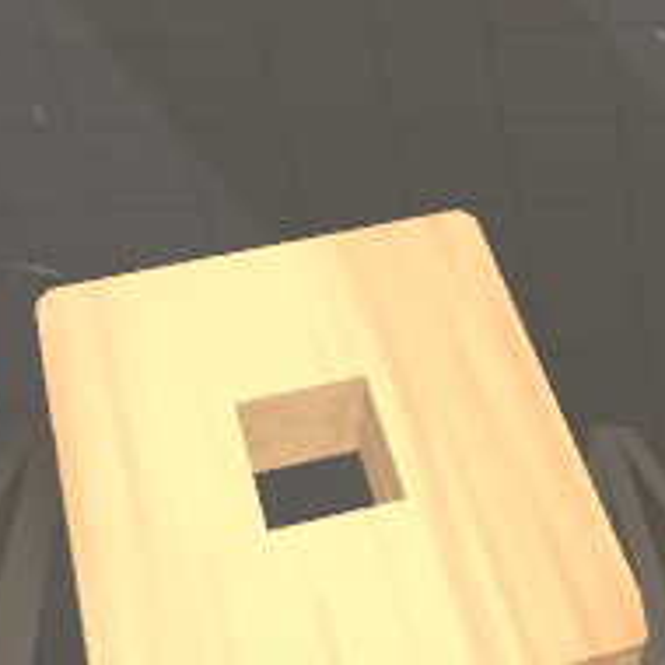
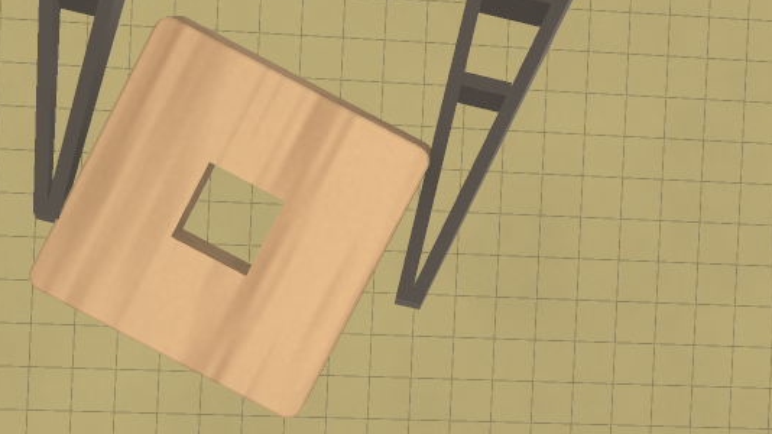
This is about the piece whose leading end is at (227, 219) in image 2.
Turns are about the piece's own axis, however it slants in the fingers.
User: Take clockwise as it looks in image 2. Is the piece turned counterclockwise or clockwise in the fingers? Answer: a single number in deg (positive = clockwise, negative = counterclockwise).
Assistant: 14

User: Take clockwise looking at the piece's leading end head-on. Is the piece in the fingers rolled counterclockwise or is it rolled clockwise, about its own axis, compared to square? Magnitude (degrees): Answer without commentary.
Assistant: 14° clockwise
